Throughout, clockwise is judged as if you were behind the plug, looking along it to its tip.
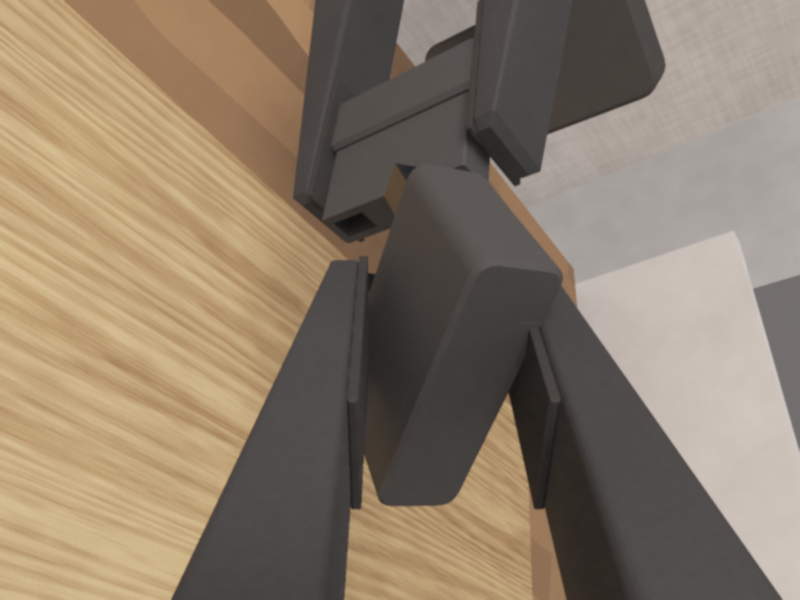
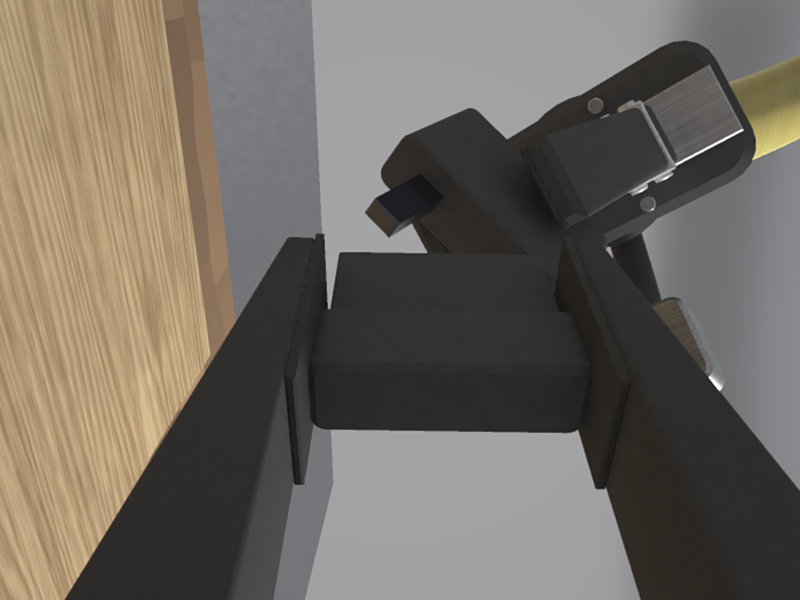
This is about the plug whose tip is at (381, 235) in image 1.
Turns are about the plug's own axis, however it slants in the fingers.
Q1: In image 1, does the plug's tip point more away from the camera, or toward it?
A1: Away
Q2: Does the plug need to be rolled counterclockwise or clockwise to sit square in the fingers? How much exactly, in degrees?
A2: Counterclockwise, 17°
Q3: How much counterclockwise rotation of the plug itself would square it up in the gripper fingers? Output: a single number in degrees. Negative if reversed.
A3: 17
